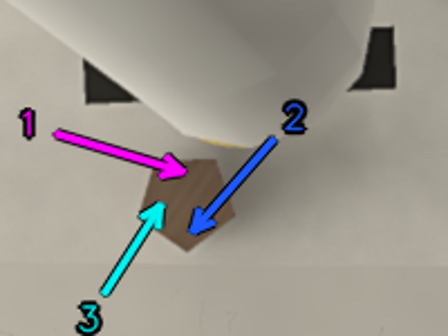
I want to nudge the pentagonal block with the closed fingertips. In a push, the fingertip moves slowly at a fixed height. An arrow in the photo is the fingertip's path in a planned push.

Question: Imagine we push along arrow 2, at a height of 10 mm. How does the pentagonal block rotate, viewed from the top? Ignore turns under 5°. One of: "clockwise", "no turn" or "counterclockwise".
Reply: clockwise
